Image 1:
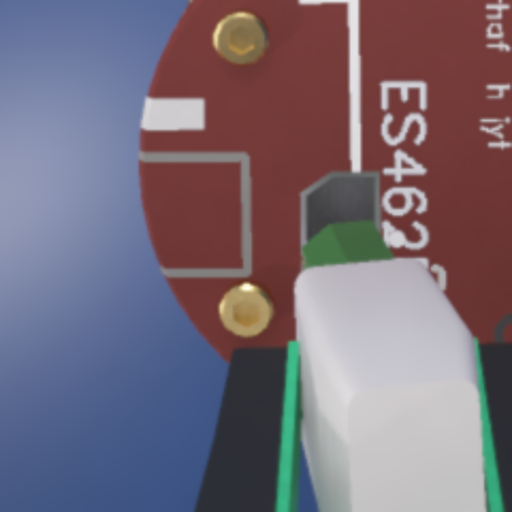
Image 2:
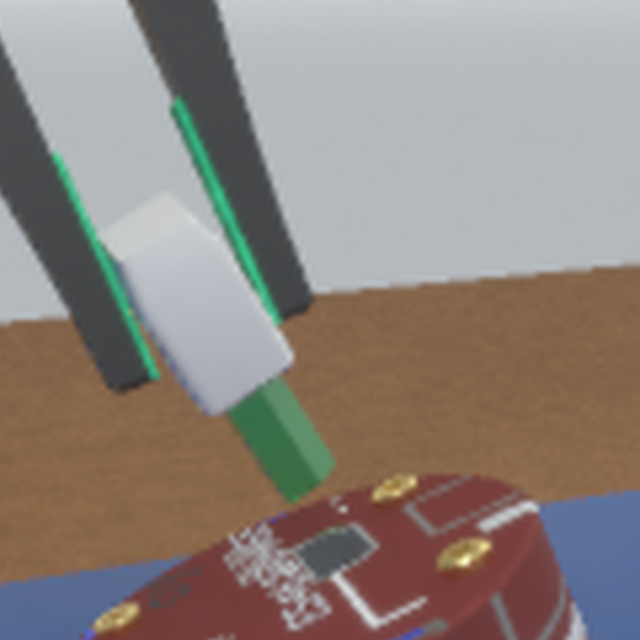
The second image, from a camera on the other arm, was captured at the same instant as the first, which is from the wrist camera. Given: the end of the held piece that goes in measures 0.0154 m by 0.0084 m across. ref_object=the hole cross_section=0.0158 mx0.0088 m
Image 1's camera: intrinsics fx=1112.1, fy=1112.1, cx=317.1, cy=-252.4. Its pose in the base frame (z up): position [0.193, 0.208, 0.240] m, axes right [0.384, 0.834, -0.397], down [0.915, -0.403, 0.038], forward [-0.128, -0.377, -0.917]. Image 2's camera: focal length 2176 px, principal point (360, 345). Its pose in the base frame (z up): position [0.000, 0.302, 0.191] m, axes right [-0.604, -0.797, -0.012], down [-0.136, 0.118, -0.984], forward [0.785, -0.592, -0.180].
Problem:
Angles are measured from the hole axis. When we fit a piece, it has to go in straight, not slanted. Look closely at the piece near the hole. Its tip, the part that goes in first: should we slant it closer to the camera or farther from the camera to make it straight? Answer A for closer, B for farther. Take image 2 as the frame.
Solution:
A
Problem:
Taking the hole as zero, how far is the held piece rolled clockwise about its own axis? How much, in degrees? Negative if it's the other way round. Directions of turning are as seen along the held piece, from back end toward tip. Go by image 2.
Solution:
-1
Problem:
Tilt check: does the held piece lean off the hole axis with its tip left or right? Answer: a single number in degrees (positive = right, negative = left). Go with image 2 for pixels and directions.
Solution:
9
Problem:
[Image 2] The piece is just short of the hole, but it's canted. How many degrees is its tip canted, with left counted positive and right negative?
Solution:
-9°
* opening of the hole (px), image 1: (340, 238)
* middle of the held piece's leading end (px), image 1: (339, 291)
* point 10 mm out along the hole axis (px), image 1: (339, 277)
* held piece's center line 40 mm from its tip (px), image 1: (413, 467)
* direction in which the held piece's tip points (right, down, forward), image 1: [-0.13, 0.12, 0.98]
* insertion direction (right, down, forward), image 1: [0.03, -0.03, 1.00]
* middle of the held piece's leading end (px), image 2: (299, 468)
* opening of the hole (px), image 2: (334, 551)
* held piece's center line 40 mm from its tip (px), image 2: (148, 234)
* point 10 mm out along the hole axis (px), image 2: (307, 487)
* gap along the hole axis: 1.28 cm
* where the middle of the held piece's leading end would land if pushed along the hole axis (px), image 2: (334, 551)
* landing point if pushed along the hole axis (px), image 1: (340, 239)
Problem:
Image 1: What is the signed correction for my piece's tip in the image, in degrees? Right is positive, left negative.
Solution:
9°
